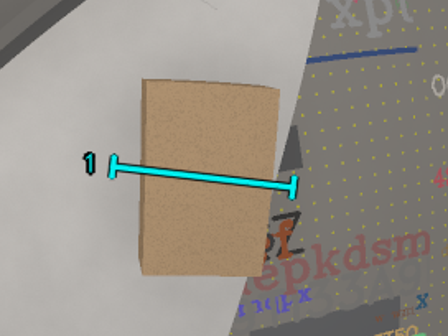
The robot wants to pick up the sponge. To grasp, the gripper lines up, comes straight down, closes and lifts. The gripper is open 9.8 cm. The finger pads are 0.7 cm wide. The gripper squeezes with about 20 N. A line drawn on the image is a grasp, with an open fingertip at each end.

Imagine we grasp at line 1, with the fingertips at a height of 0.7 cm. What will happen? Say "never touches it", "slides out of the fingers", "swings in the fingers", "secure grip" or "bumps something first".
slides out of the fingers
